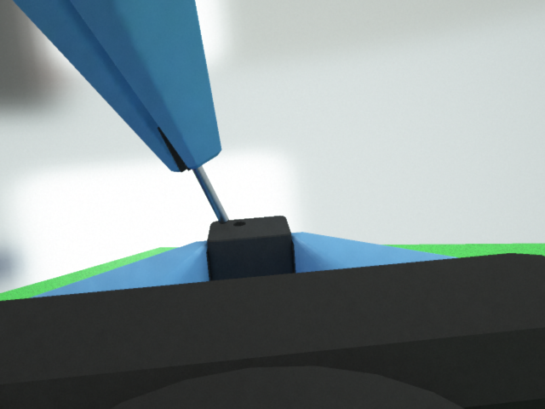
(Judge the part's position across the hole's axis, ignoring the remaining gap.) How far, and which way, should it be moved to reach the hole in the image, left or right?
6 mm right
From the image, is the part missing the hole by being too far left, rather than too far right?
Yes
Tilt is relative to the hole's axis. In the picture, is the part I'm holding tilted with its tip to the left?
No
